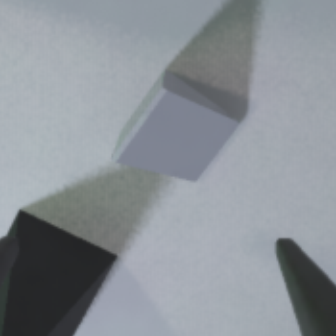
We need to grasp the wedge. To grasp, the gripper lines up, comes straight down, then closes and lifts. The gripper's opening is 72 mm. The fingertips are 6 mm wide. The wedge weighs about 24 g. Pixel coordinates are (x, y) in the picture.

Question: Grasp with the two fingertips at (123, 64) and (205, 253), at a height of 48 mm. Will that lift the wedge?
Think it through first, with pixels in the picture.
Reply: Way in: clear.
Between the pads: nothing. They close 9 mm short of it.
Answer: No.
